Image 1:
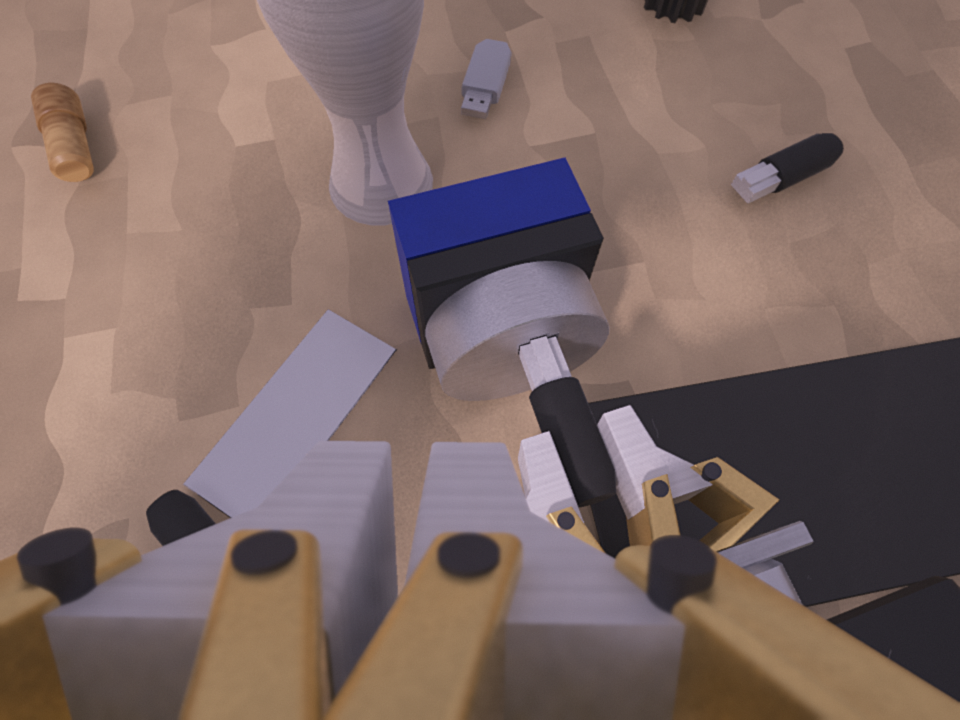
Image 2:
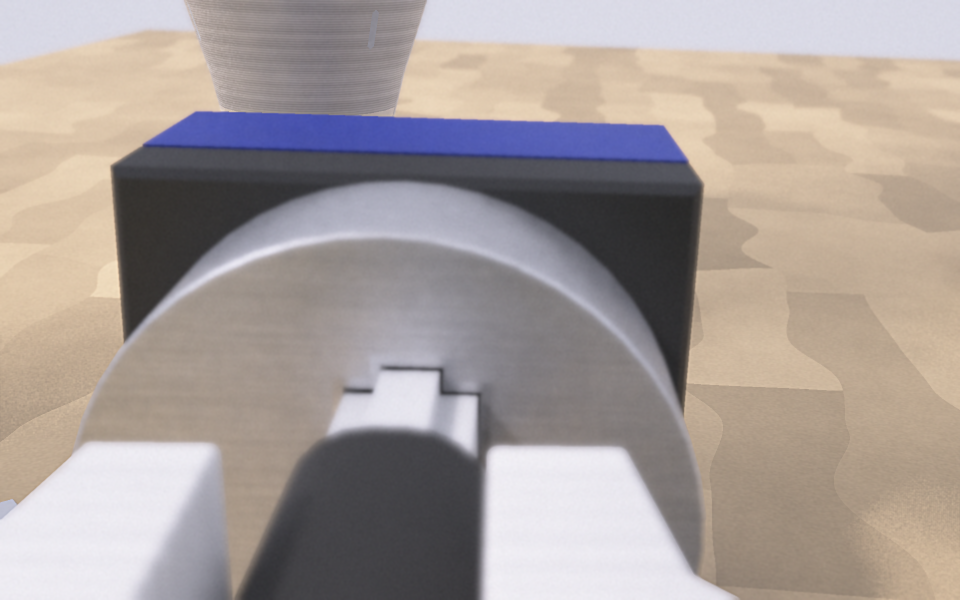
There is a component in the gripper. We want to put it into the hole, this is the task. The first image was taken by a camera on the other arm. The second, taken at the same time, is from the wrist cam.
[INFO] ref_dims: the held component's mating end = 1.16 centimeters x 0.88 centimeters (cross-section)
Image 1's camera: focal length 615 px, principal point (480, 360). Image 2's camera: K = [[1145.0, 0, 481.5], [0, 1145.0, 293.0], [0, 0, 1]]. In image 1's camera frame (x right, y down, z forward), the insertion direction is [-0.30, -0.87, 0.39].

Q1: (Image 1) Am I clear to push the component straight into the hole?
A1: Yes. It's lined up and straight, so push it straight in.
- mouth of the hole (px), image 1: (536, 344)
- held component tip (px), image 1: (537, 345)
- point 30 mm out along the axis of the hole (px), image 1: (571, 432)
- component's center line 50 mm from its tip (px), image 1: (595, 498)
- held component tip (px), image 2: (411, 429)
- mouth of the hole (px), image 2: (411, 426)
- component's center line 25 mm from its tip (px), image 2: (374, 581)
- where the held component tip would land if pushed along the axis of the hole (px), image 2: (411, 427)
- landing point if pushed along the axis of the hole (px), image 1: (536, 344)

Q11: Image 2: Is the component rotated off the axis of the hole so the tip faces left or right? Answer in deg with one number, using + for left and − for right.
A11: -1
